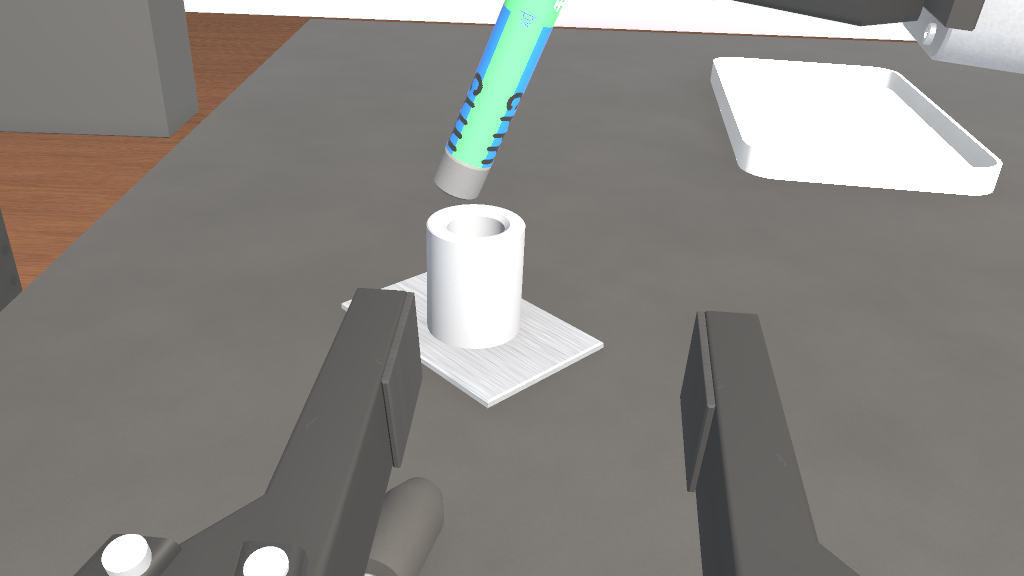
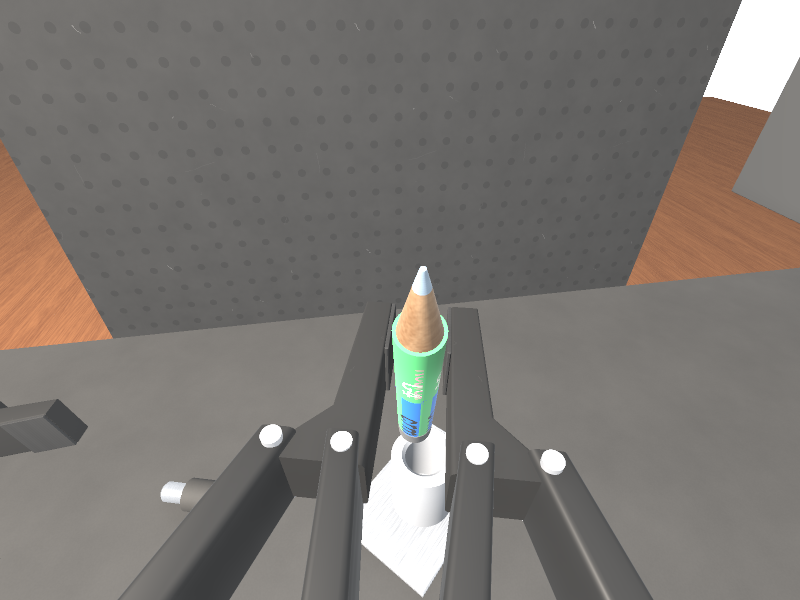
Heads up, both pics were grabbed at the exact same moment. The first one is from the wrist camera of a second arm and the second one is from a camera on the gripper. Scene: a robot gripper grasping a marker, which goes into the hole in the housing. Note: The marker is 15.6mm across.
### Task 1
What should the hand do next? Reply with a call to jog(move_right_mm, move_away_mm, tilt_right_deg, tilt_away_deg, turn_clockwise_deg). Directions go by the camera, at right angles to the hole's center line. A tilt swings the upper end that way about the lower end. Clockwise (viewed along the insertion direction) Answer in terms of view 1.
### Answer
jog(7.0, 3.7, -20, 6, 0)
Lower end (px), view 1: (455, 188)
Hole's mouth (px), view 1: (476, 222)
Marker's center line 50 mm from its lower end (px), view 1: (516, 44)
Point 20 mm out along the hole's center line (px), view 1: (477, 165)
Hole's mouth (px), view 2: (424, 454)
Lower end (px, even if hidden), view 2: (414, 426)
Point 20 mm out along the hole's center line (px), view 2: (426, 429)
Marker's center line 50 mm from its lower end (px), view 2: (416, 391)
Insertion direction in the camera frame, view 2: [0.00, 0.80, 0.60]
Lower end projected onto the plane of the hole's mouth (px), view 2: (414, 443)
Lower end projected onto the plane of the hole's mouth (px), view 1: (454, 226)
